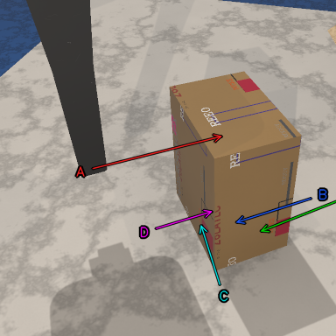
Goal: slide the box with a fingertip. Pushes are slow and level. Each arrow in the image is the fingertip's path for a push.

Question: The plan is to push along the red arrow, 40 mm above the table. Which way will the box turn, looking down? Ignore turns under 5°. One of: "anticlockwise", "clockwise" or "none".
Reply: clockwise
